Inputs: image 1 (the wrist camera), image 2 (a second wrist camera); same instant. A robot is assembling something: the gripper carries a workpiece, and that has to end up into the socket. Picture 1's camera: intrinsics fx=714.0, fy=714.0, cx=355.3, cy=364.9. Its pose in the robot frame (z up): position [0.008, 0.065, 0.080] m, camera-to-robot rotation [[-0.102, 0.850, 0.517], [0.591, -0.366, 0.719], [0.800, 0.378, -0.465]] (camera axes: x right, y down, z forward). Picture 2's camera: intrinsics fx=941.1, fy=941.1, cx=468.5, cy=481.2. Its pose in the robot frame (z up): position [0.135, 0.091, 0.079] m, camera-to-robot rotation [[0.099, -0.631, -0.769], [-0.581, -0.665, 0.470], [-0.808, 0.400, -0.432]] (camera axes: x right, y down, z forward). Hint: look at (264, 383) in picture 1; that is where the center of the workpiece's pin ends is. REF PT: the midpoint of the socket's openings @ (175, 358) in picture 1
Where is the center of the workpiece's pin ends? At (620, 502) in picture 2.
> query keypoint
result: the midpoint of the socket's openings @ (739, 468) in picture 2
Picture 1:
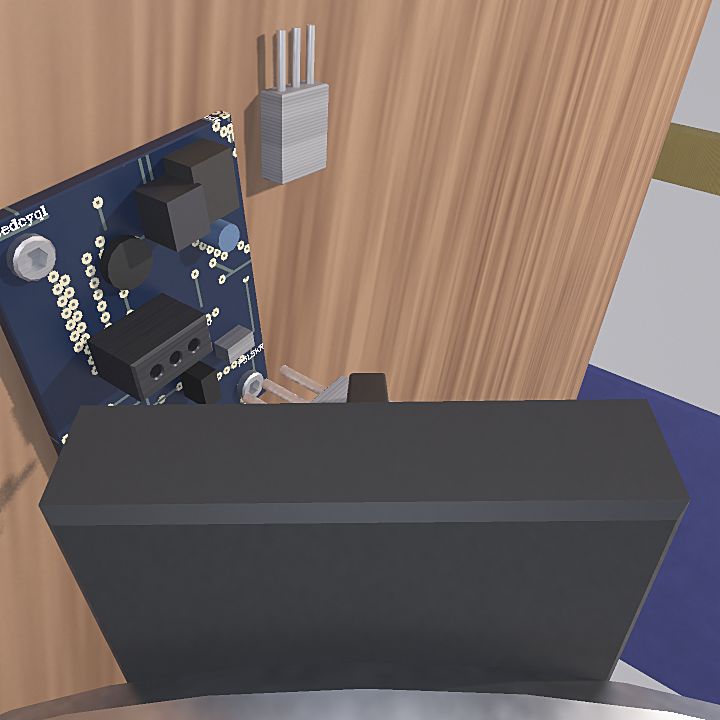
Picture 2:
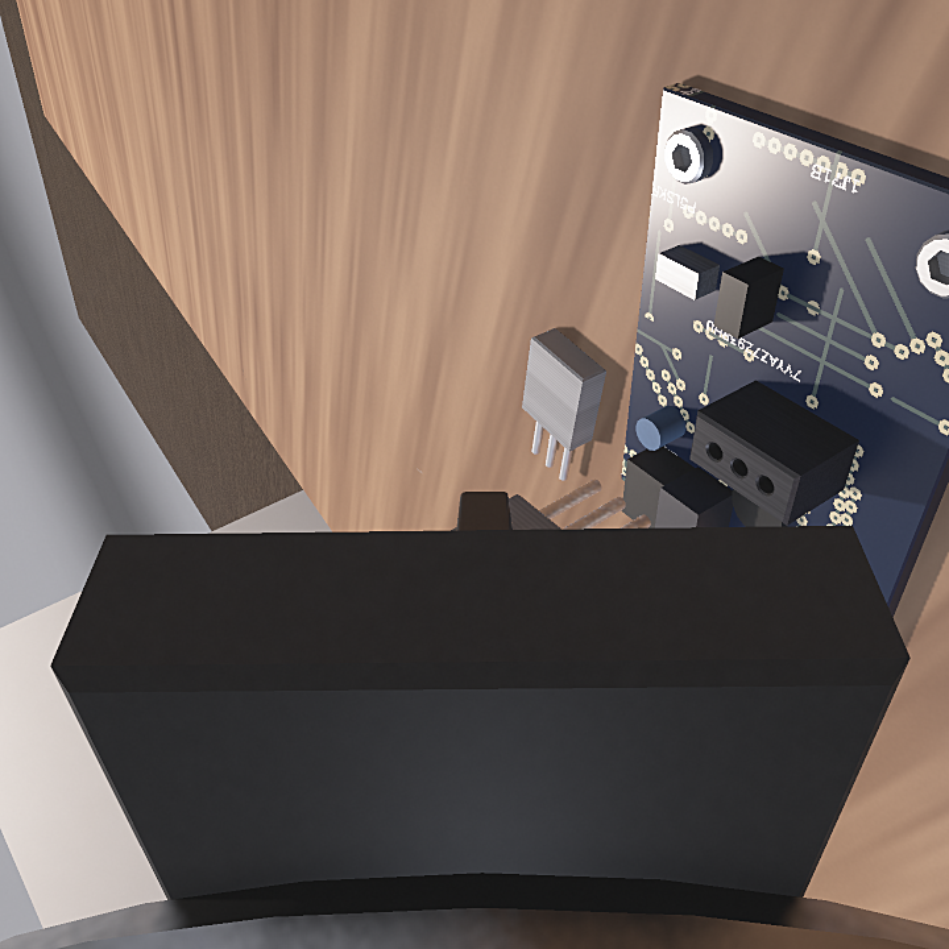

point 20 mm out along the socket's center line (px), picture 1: (282, 416)
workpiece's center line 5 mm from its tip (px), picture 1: (292, 398)
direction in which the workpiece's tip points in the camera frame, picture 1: [-0.78, -0.40, 0.48]
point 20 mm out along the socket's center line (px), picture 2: (597, 549)
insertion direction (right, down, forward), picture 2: [0.81, -0.40, 0.43]
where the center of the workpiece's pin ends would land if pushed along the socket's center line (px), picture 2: (714, 450)
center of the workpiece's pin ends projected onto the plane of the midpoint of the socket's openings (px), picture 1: (194, 346)

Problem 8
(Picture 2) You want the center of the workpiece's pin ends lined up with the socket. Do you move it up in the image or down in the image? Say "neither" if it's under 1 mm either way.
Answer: down

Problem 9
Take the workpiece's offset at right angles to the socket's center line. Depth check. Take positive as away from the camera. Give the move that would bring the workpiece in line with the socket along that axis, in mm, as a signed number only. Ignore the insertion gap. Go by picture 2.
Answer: -2

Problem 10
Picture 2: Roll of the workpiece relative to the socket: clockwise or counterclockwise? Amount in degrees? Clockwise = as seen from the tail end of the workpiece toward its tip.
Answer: 0°
